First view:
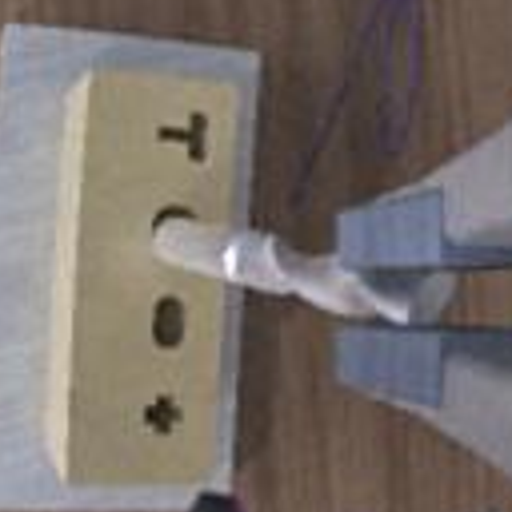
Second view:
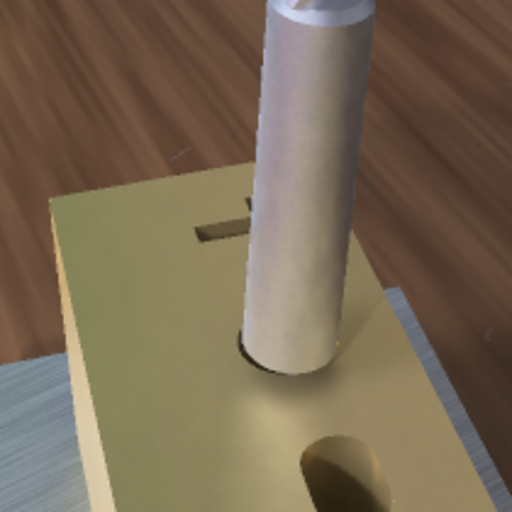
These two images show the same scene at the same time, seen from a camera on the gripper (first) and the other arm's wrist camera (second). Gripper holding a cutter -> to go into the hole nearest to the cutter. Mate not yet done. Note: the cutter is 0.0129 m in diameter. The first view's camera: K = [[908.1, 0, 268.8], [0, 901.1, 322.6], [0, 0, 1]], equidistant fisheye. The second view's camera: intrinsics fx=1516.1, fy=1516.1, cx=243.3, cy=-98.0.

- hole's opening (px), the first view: (175, 228)
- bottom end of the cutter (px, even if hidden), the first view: (173, 240)
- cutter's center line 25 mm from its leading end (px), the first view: (205, 247)
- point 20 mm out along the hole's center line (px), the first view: (194, 227)
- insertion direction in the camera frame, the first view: [-0.35, -0.09, 0.93]
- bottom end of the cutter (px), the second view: (289, 346)
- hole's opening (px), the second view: (288, 339)
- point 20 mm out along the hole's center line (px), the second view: (282, 219)
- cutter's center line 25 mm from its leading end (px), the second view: (303, 197)
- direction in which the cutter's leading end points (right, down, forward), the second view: [-0.06, 0.89, 0.44]
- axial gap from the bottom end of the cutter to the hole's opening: 1.6 mm
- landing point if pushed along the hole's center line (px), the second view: (289, 355)
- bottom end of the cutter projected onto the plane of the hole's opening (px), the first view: (172, 240)
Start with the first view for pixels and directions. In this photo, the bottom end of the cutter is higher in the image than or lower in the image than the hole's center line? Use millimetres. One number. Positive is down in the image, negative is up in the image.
3.3
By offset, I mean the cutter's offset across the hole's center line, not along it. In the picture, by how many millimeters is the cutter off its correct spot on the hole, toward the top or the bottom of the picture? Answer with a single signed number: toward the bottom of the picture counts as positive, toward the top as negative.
+3.3 mm
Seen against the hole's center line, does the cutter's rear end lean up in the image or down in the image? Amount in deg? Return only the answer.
4° down
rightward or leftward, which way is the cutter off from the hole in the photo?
leftward
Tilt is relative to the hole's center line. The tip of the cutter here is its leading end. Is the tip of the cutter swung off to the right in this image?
No.
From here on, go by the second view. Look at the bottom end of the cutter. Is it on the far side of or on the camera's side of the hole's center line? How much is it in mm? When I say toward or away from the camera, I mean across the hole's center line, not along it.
3.4 mm to the camera's side
